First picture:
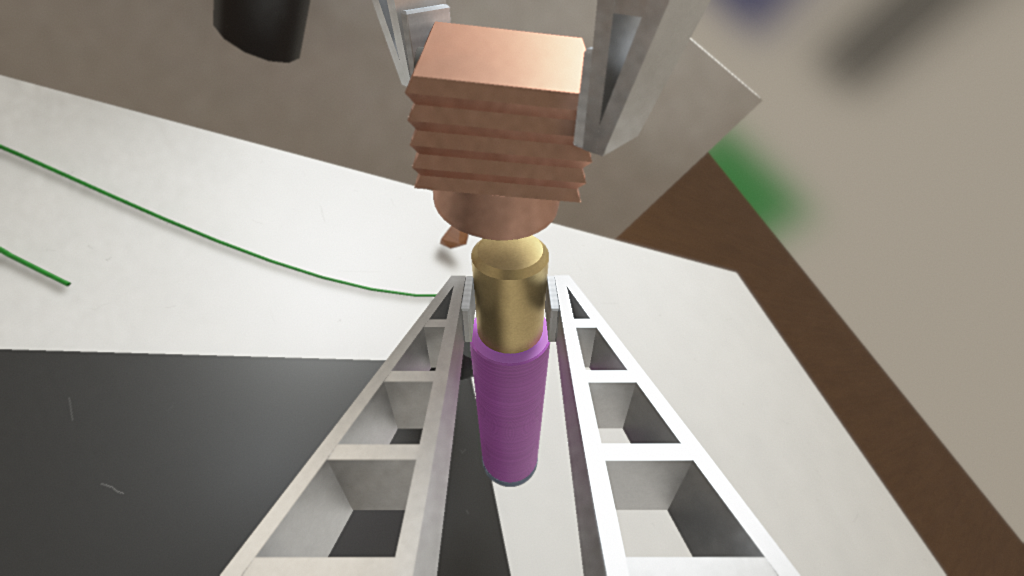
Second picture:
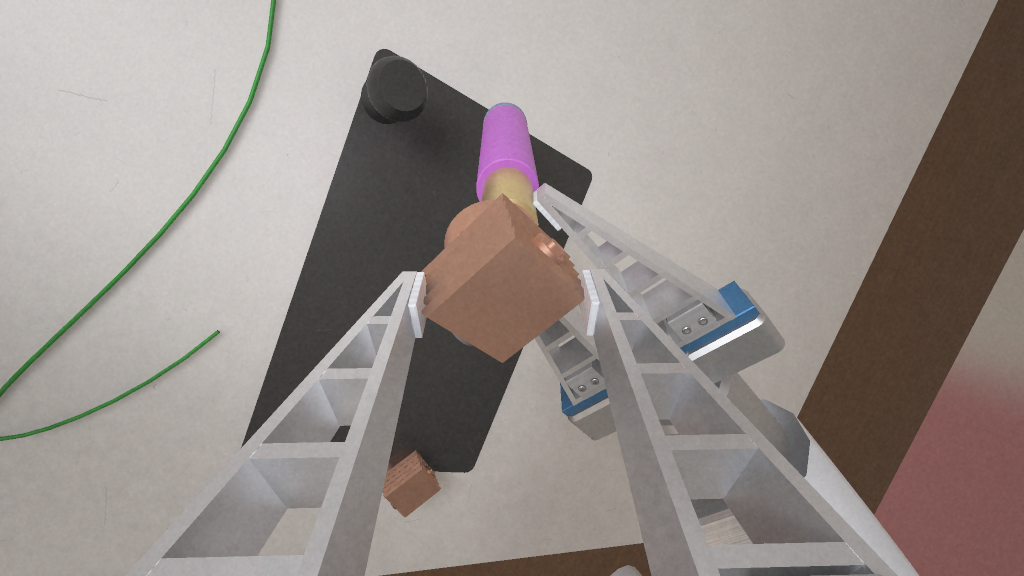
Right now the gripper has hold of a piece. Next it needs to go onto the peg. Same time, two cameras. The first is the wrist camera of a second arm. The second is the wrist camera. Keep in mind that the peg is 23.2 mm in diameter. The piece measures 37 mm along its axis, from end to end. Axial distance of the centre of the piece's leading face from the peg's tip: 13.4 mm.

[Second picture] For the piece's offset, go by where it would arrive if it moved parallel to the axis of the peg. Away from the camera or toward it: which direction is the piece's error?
Toward the camera.
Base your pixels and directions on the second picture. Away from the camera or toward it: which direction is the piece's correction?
Away from the camera.
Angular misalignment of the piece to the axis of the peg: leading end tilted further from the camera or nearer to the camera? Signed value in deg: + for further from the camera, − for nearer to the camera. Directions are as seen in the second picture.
0
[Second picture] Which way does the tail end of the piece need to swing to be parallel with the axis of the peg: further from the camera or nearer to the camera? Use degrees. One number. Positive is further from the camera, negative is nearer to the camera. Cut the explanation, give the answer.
0
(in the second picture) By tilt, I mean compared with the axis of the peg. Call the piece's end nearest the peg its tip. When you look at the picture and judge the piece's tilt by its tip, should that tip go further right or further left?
The tip should go further right.
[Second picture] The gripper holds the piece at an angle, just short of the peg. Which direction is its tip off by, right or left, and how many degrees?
Left, 8 degrees
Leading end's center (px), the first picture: (496, 199)
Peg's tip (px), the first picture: (510, 248)
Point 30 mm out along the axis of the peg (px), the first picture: (510, 149)
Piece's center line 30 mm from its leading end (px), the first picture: (506, 87)
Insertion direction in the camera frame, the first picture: [0.00, 0.72, 0.69]
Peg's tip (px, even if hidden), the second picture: (509, 228)
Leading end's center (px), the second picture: (492, 243)
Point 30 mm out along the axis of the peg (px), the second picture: (510, 272)
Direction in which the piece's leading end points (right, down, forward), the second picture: [-0.16, -0.61, 0.78]
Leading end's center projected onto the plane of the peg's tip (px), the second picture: (493, 225)
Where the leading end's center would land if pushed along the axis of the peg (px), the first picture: (497, 238)
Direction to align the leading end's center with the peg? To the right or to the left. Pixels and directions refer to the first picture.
Right
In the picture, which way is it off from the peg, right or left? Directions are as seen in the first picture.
left
